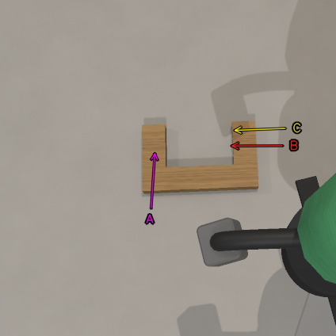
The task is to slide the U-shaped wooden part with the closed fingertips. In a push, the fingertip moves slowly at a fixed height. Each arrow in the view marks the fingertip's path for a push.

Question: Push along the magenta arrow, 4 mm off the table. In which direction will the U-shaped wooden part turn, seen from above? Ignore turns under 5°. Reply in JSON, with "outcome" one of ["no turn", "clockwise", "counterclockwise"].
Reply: {"outcome": "clockwise"}
